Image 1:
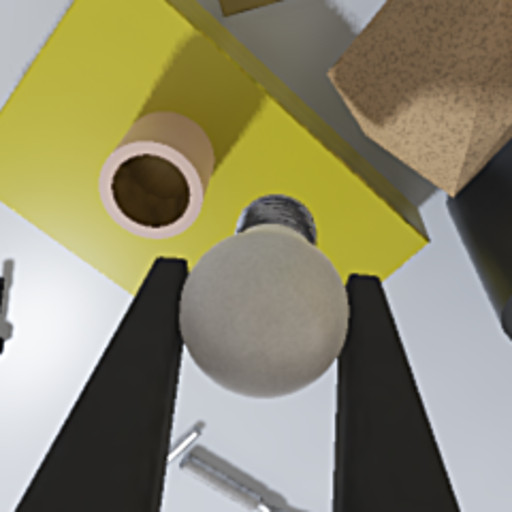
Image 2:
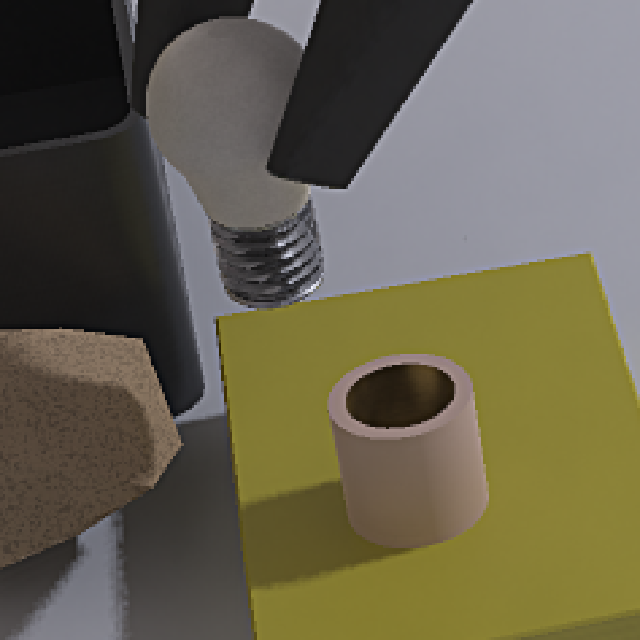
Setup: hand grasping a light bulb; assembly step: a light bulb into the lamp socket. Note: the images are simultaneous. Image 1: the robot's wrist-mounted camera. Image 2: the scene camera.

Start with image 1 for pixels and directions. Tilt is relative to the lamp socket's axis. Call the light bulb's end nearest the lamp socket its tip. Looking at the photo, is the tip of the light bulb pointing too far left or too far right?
It's pointing too far right.
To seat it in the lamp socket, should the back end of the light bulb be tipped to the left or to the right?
right
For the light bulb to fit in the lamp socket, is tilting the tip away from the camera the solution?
No
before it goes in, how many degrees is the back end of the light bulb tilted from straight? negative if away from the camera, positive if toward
+2°
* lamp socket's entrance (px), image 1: (150, 192)
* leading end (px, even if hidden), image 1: (277, 229)
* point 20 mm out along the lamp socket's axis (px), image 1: (130, 231)
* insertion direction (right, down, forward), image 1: [0.03, -0.53, 0.85]
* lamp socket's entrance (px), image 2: (400, 395)
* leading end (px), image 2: (275, 280)
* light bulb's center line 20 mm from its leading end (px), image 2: (253, 181)
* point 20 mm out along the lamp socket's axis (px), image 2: (383, 293)
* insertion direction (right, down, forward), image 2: [0.02, 0.82, 0.57]
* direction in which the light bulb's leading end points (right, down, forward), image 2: [0.02, 0.79, 0.61]
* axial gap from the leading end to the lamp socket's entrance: 10.6 mm
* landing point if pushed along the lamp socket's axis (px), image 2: (285, 332)
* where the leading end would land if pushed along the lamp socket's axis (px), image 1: (278, 209)
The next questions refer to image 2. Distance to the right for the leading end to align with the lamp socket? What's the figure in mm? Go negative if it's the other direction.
+16.3
